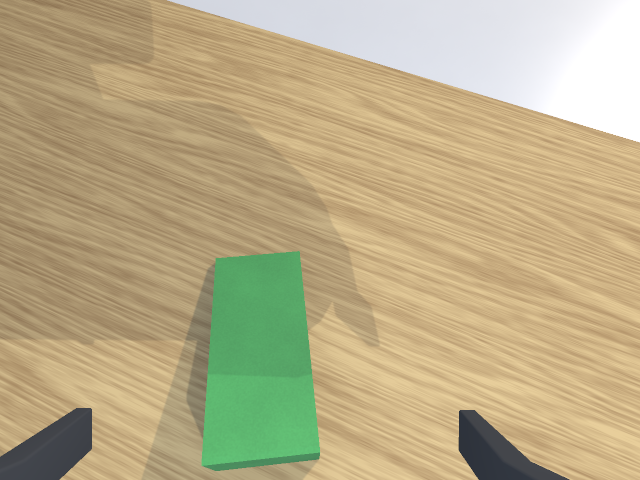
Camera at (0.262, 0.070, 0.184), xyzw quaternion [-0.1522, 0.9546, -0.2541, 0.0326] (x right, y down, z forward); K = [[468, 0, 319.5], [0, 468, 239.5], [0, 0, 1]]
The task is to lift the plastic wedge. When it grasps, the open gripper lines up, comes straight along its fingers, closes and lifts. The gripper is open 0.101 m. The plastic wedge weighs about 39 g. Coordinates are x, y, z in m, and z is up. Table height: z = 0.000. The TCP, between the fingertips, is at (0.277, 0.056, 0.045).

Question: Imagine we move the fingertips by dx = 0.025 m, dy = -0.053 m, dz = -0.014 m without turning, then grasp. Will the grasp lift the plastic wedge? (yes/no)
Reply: no

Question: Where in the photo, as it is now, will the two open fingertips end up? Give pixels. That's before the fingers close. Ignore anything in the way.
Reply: (126, 262) and (405, 264)

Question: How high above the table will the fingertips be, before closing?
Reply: 0.031 m

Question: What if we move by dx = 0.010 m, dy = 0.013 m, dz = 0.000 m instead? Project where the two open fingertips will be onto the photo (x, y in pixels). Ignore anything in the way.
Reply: (32, 464) and (413, 466)
